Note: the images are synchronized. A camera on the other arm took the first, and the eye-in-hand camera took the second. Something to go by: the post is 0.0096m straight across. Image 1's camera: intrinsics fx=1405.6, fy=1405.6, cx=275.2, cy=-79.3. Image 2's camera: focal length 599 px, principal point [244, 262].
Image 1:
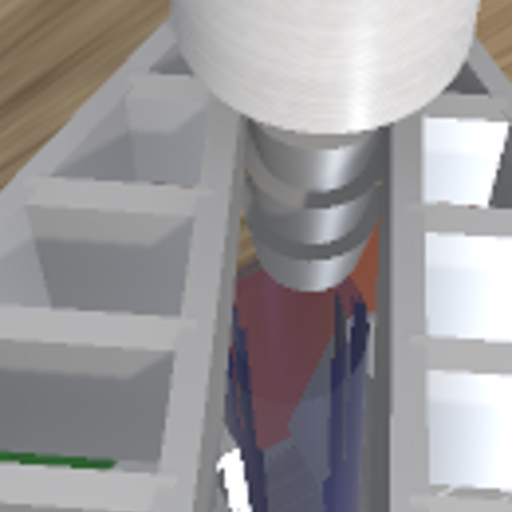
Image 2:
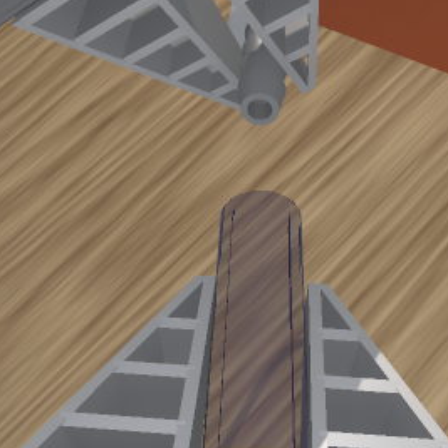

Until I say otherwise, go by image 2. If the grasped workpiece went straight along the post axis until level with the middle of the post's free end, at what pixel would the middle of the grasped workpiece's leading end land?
[267, 131]

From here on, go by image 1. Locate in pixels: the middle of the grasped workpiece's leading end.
[288, 323]

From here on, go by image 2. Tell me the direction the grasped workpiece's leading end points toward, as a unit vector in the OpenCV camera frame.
[0.03, -0.78, 0.63]

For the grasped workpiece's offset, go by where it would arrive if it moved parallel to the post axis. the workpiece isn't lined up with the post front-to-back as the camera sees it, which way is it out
back, away from the camera

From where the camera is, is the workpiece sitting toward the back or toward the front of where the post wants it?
back

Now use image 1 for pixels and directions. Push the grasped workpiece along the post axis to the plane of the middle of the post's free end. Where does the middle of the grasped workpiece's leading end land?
[295, 179]

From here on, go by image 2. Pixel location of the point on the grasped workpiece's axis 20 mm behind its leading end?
[258, 315]

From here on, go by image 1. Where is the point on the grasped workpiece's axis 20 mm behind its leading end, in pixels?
[292, 414]

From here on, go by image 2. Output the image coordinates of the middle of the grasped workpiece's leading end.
[260, 218]

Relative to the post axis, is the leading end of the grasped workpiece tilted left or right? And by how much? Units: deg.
2° left

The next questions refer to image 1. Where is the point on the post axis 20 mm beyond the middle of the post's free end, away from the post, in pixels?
[300, 364]

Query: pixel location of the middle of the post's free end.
[308, 243]

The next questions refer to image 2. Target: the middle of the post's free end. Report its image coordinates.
[259, 109]

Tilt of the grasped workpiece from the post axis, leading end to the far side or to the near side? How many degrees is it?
1° to the far side

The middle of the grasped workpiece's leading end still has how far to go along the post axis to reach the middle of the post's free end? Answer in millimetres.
23.3 mm

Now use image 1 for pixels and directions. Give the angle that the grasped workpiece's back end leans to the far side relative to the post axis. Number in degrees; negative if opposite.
1
